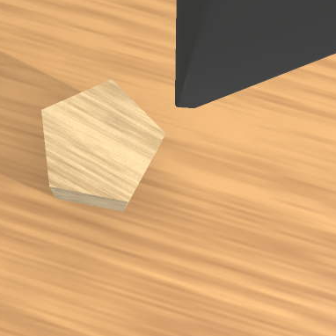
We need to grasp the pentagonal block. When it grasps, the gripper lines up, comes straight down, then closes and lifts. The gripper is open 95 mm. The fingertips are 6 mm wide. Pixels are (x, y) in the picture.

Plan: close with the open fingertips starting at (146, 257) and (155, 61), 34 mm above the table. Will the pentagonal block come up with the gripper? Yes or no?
No
